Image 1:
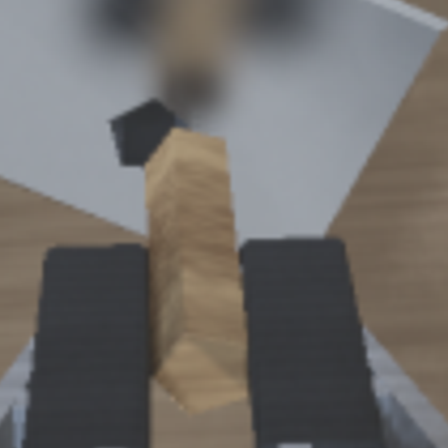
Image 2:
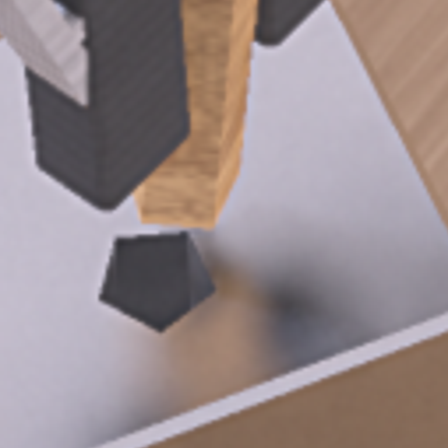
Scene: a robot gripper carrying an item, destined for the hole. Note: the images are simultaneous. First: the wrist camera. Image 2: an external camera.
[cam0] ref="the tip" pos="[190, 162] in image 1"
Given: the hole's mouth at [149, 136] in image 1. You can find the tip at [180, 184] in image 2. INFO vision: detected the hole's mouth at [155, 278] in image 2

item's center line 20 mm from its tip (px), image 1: [198, 282]
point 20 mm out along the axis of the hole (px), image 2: [151, 150]

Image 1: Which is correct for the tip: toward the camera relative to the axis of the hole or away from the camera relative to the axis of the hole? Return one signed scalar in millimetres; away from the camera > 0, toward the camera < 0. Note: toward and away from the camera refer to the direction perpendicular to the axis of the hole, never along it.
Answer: -1.5

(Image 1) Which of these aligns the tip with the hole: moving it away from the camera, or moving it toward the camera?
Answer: away

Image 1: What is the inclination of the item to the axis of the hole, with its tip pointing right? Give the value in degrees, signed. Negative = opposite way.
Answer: -3

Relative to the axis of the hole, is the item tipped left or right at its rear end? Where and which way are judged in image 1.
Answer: right
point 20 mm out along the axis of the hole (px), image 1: [142, 244]

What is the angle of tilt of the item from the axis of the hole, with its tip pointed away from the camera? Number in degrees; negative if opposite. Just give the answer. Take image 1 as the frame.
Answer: -1
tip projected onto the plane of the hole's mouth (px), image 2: [181, 230]
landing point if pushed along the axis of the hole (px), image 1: [191, 126]
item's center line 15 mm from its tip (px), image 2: [188, 81]

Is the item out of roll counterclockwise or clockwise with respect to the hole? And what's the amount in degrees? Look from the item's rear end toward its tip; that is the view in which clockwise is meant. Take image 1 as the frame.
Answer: 27° counterclockwise

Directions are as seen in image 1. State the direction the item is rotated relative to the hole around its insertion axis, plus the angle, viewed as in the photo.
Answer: counterclockwise, 27°

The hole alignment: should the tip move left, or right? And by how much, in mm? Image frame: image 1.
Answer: 4.2 mm left

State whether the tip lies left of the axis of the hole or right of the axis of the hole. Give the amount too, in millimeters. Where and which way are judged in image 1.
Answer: 4.2 mm right

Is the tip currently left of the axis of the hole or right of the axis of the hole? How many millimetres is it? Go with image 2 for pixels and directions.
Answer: 2.0 mm right
